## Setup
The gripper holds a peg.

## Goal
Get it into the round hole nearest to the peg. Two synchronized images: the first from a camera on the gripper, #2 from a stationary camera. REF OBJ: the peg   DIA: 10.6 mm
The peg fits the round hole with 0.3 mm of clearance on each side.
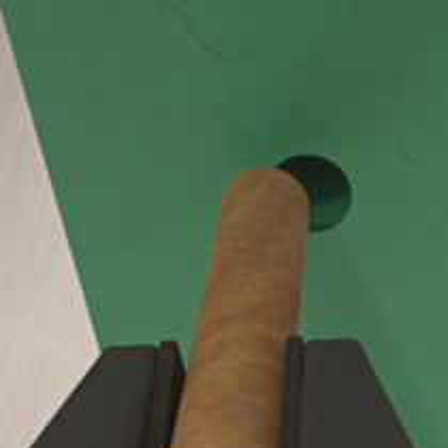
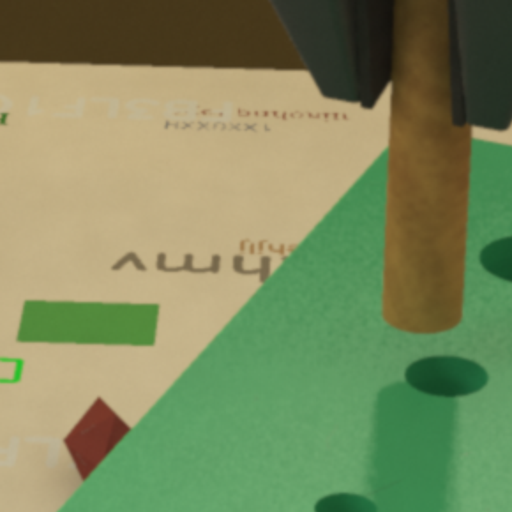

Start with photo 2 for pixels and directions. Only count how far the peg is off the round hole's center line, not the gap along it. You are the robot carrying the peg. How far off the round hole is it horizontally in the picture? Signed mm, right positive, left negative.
-3.6 mm

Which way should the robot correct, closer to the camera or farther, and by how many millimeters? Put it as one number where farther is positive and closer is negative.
-3.8 mm

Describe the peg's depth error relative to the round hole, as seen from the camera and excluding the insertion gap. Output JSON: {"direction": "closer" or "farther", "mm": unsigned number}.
{"direction": "farther", "mm": 3.8}
